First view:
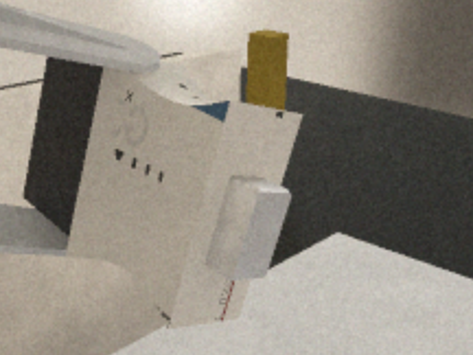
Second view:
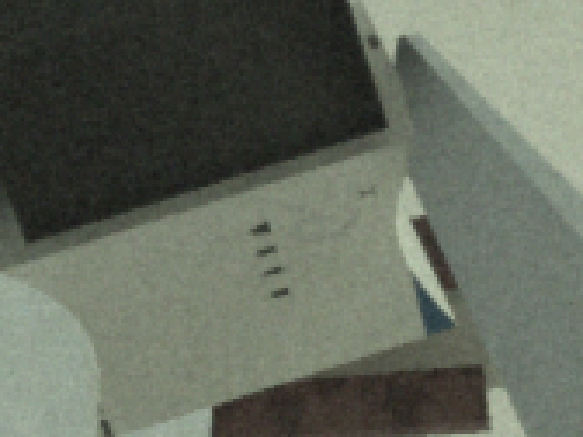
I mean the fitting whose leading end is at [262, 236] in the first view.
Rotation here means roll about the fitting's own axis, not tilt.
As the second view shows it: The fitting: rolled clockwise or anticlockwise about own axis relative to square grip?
Anticlockwise
